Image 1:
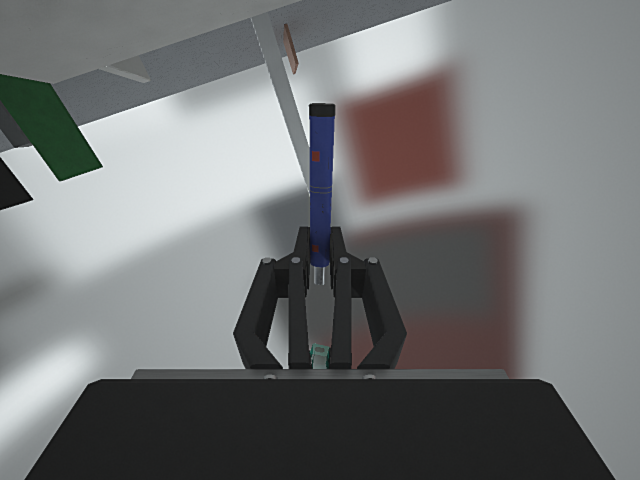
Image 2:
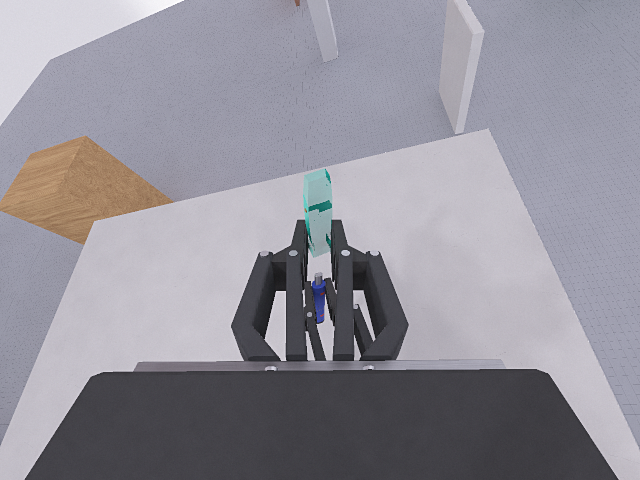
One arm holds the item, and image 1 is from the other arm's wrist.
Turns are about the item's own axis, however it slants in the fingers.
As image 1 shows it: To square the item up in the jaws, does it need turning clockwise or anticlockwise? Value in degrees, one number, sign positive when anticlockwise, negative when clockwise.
24.4
